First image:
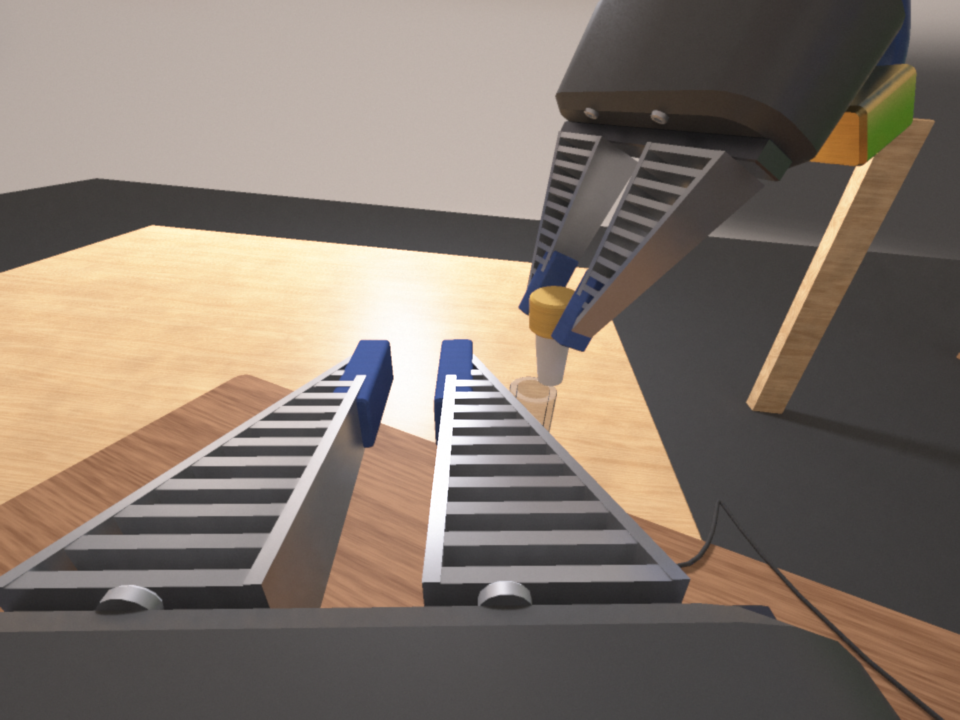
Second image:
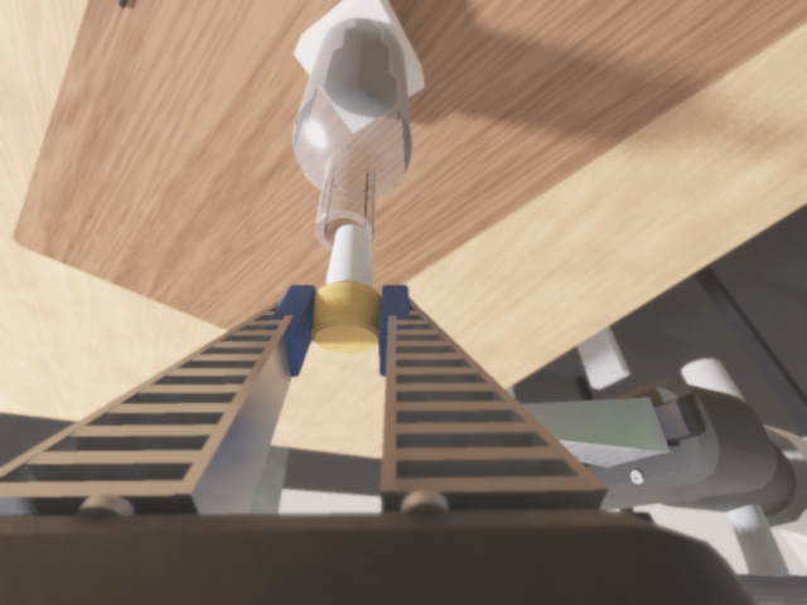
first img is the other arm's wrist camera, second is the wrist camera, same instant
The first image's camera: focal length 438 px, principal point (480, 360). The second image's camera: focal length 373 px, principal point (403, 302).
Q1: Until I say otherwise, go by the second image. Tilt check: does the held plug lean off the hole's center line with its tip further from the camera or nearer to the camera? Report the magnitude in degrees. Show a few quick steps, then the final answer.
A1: If it were straight, the held plug would be seen about 42° from end-on
It's seen about 48° from end-on
Its tail end leans 48 - 42 = 6° further from the camera, so its tip points nearer to the camera
=> 6° nearer
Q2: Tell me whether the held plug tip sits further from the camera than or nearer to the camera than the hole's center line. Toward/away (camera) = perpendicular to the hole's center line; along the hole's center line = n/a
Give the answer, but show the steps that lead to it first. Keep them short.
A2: The second image: tip at (352, 235), hole at (344, 234)
The first image: tip at (550, 378), hole at (533, 389)
Let g be the gap along the axis, d the offset away from the second image's camera, and s the offset to the right in the second image
s ≈ 2.7 mm
In the second image it looks 0.2 mm out along the axis: 0.66 g + 0.75 d - 0.01 s = 0.2
In the first image it looks 5.3 mm out along the axis: 0.84 g - 0.21 d - 0.5 s = 5.3
Solving: g = 6.6 mm, d = -5.5 mm
=> nearer
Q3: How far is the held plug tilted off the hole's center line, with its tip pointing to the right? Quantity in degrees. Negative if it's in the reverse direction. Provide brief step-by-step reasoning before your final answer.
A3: Tip at (352, 235)
30 mm back along its center line: (348, 314)
If it were straight, that would be at (346, 308)
The difference has a component of 2.1 px to the right
At about 3.57 px/mm, that's 2.1 / 3.57 = 0.6 mm
Its tail end leans asin(0.6 / 30) = 1° that way, so its tip points to the left
=> -1
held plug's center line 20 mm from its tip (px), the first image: (552, 337)
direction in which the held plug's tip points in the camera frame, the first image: [0.03, 0.84, 0.54]
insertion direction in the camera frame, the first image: [-0.07, 0.86, 0.50]
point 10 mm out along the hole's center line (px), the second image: (342, 254)
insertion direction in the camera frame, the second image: [-0.03, -0.78, 0.62]
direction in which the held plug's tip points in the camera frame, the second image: [-0.03, -0.85, 0.53]
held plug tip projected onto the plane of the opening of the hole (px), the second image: (353, 222)
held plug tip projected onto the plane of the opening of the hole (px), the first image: (547, 391)
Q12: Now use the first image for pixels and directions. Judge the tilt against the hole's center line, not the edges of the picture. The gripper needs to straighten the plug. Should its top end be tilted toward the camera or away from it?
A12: away
